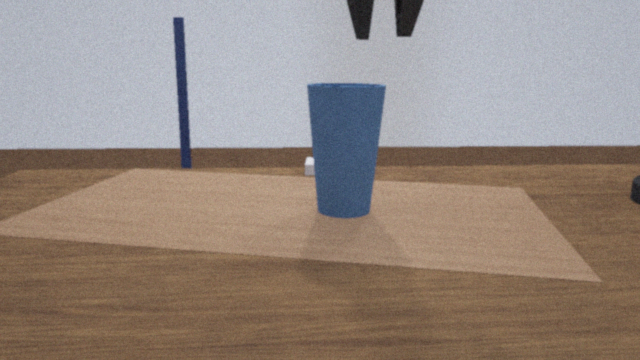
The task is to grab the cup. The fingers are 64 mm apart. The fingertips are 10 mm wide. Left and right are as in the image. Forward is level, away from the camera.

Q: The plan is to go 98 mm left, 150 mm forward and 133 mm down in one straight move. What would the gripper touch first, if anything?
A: The cup
